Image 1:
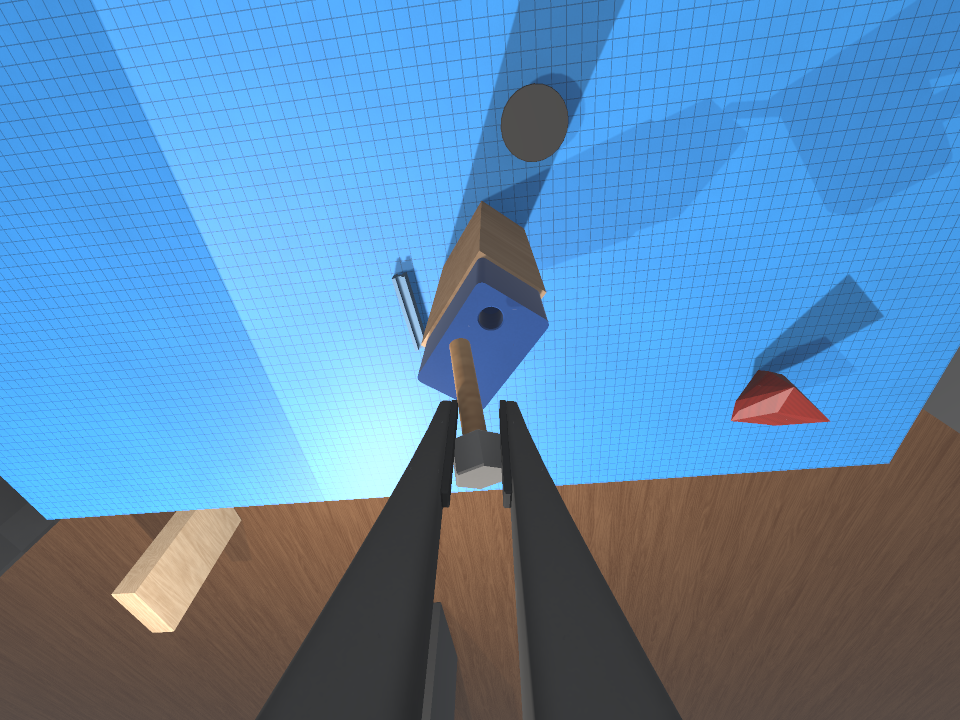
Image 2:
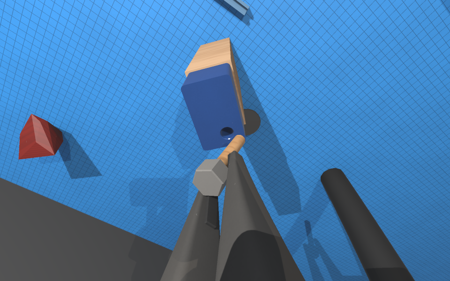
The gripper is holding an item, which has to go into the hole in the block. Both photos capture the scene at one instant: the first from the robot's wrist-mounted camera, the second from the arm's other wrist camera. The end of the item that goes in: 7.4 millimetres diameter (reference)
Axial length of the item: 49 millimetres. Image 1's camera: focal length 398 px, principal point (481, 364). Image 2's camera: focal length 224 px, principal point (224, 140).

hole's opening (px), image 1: (491, 318)
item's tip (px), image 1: (459, 345)
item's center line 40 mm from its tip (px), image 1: (477, 447)
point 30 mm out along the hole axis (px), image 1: (492, 357)
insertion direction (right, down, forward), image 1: [0.01, -0.53, 0.85]
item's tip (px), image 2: (239, 140)
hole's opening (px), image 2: (227, 133)
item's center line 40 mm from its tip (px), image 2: (215, 172)
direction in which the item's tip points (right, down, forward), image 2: [0.35, -0.40, 0.84]
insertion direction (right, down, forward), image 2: [0.01, -0.53, 0.85]
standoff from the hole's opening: 22 mm
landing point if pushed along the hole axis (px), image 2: (238, 123)
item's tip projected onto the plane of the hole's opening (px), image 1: (462, 318)
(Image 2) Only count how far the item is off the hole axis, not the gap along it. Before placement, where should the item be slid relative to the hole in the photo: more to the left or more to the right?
It should be slid more to the left.
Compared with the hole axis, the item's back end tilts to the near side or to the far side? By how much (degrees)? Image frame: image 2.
near side, 7 degrees
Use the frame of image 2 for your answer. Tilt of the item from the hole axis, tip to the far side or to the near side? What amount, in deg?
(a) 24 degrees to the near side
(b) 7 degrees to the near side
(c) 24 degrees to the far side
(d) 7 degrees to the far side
d
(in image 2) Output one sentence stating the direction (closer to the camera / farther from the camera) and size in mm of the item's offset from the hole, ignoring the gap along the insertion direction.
The item is 8 mm closer to the camera.
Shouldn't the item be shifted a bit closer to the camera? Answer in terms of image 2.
No
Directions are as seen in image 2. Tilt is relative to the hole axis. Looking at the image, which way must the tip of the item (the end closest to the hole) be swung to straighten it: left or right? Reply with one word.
left
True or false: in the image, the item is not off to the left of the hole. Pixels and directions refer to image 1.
False
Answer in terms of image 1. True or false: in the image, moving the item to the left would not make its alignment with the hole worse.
False
